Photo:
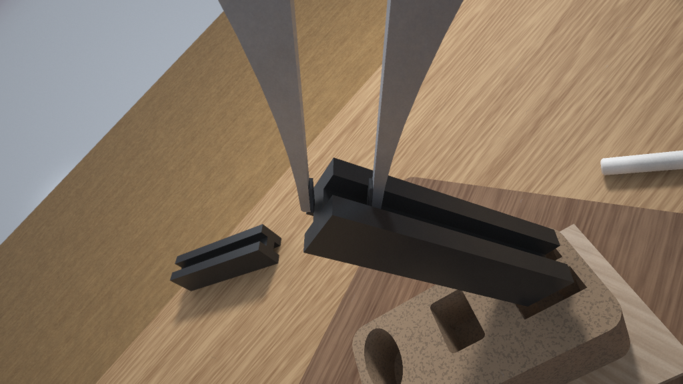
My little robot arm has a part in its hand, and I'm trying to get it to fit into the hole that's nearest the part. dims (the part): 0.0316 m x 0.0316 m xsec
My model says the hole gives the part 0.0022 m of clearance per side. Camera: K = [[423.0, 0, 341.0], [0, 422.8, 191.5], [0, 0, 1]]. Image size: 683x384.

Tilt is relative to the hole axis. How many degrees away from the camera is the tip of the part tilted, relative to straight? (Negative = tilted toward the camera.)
-6°

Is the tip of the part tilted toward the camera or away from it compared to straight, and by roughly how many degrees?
Toward the camera, 6°

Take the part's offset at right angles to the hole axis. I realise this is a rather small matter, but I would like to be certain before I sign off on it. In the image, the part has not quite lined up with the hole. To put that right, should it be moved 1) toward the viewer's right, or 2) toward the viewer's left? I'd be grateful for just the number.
2

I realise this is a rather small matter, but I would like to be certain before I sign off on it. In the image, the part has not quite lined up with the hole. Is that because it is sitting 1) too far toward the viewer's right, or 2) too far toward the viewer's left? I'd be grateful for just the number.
1

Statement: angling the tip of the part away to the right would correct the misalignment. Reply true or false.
false

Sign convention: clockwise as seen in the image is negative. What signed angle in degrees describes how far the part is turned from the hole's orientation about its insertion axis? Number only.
-16

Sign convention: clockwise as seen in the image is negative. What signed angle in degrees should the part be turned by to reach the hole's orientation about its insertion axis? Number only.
16

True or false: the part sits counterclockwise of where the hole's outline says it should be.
False.
